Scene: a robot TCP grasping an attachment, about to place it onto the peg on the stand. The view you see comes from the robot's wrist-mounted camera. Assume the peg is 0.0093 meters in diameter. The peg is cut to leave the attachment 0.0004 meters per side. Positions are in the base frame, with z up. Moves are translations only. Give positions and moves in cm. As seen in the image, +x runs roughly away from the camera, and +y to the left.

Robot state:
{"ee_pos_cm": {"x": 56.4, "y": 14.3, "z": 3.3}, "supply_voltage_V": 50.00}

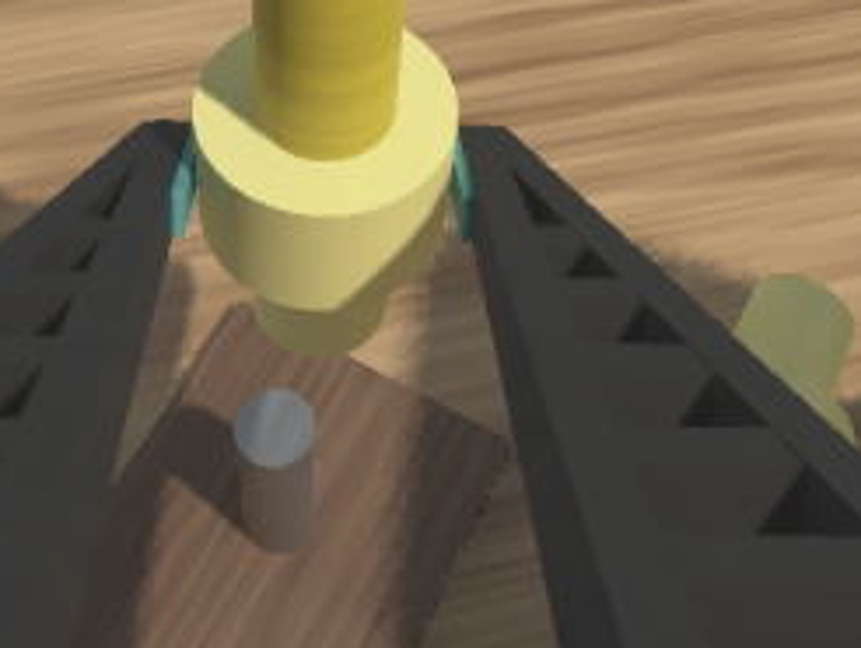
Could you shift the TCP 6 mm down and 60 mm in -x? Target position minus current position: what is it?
{"x": -6.0, "y": 0.0, "z": -0.6}
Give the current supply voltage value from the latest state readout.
50.00 V
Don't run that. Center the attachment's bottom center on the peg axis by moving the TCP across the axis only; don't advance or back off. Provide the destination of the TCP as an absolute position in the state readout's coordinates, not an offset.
{"x": 56.4, "y": 14.8, "z": 3.3}
